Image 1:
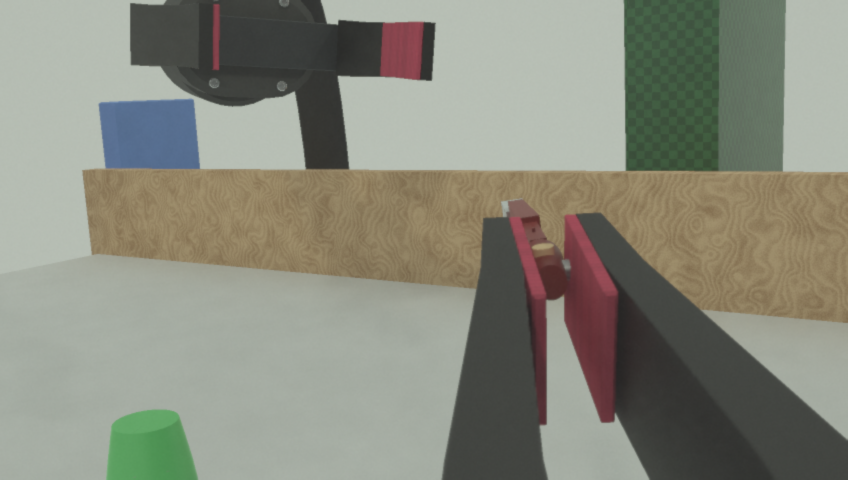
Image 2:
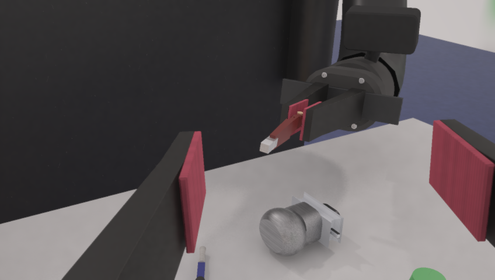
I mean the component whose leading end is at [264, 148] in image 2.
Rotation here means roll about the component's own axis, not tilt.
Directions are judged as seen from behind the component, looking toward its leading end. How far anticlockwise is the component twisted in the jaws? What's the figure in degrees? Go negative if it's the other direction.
6.2

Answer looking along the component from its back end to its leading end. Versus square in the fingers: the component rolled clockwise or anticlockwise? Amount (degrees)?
Anticlockwise, 6.2°
